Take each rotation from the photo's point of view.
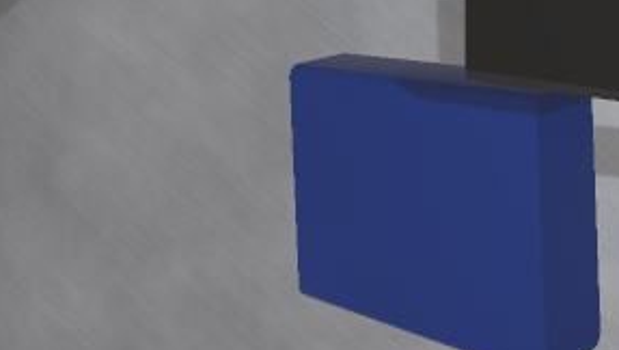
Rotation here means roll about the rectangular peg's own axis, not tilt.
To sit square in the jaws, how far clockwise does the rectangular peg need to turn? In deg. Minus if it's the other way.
2
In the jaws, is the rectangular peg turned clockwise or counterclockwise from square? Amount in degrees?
Counterclockwise, 2°
